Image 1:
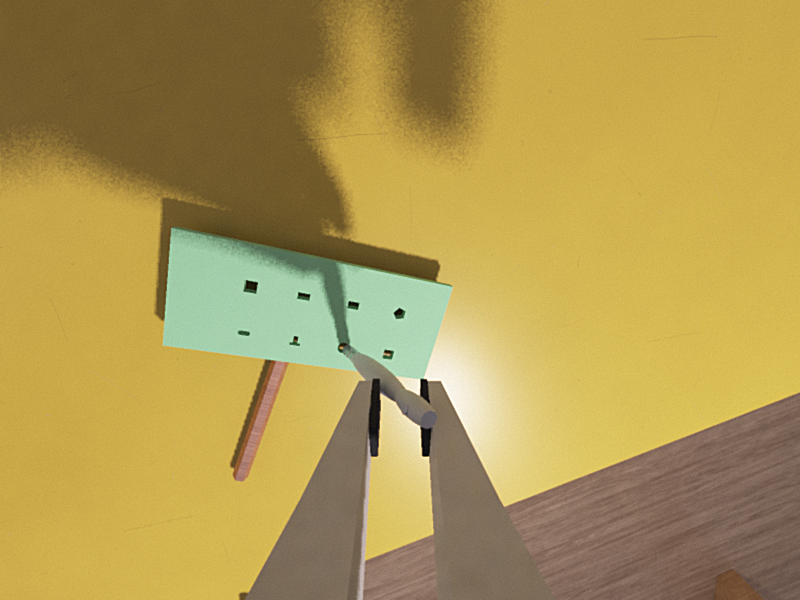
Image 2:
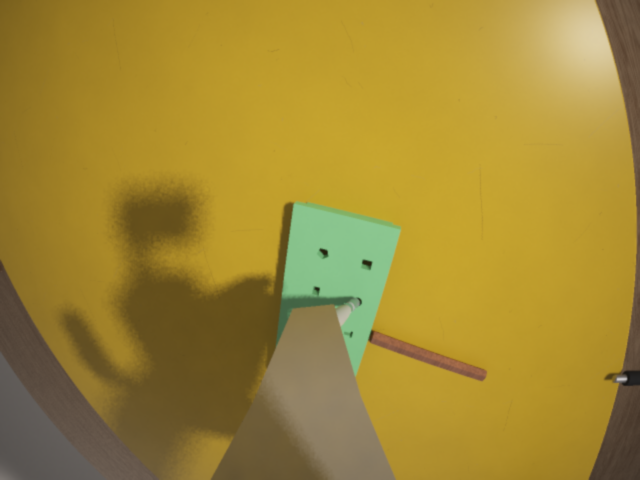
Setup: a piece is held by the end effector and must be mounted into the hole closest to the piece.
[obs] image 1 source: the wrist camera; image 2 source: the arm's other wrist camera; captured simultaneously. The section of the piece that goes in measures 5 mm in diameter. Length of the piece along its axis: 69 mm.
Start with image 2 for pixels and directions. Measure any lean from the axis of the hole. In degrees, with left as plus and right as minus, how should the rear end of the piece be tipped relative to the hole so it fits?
-14°
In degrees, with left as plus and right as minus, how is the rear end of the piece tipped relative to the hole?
+14°
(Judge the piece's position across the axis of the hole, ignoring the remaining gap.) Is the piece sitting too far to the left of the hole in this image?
Yes
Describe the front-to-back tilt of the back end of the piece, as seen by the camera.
Leaning toward the camera
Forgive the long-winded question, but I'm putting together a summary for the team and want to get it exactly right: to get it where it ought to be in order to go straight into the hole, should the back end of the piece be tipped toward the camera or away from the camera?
Away
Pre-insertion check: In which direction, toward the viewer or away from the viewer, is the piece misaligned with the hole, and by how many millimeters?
Toward the viewer, 1.6 mm
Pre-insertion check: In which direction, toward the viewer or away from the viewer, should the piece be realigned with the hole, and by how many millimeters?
Away from the viewer, 1.6 mm
